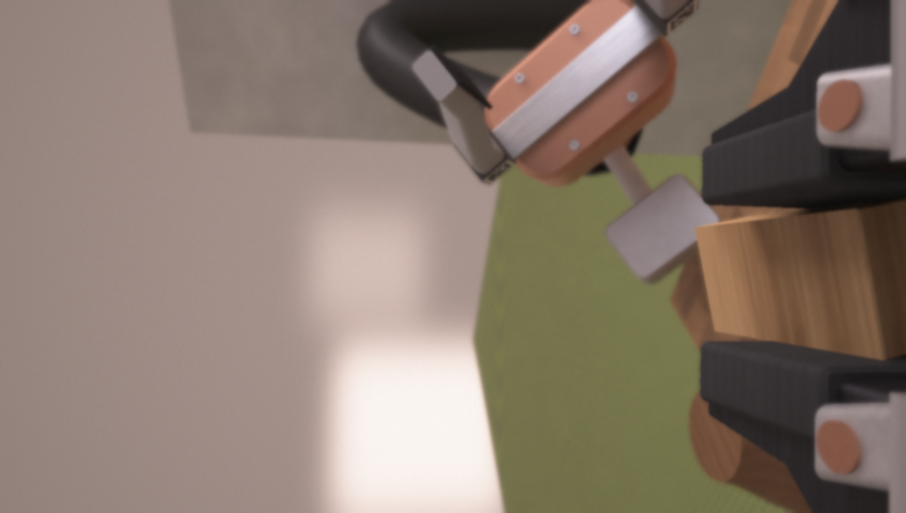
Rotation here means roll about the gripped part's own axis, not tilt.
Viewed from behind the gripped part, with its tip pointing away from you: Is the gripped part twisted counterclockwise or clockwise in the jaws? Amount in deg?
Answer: counterclockwise, 12°
